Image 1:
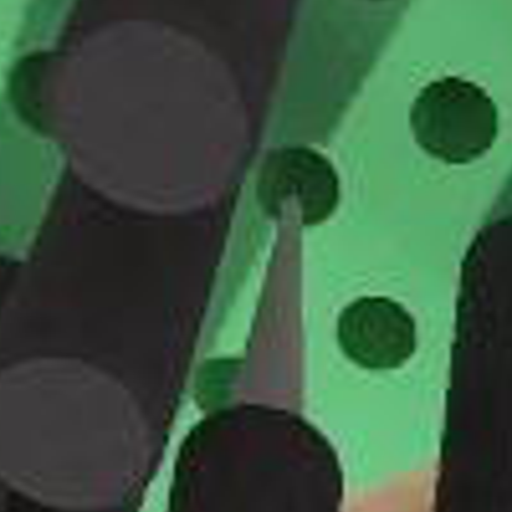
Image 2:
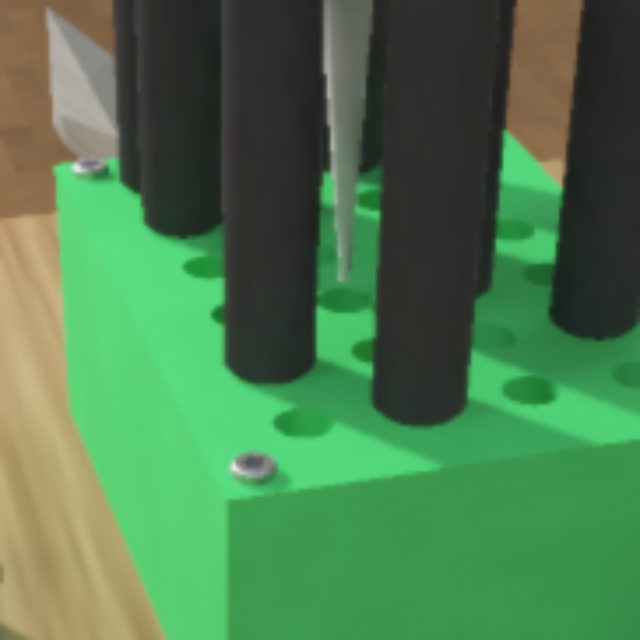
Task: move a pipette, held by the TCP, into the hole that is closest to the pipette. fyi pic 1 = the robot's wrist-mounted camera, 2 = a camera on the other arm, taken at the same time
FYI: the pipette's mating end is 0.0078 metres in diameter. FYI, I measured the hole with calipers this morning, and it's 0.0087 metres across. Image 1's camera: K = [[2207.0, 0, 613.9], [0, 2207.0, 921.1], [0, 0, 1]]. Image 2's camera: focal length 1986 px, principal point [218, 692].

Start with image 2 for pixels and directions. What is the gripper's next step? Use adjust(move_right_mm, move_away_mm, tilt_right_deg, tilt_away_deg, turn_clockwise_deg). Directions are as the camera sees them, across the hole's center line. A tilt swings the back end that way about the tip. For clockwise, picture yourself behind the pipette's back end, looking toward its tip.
adjust(0.0, 0.0, 2, 3, 0)
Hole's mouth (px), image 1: [297, 187]
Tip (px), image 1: [292, 203]
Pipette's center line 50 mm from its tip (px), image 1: [258, 483]
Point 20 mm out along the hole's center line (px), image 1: [274, 280]
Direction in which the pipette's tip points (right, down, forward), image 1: [-0.05, -0.70, 0.71]
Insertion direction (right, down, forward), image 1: [0.00, -0.68, 0.73]
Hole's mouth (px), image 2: [344, 300]
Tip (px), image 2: [345, 280]
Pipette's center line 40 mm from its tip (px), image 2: [346, 32]
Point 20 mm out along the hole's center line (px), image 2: [348, 181]
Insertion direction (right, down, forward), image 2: [0.00, 0.79, 0.61]
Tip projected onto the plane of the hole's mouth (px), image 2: [344, 300]
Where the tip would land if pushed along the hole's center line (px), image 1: [296, 187]
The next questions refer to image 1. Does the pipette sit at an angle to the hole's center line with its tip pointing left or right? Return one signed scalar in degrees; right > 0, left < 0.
-3
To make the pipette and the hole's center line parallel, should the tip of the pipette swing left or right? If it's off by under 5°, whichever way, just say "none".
none
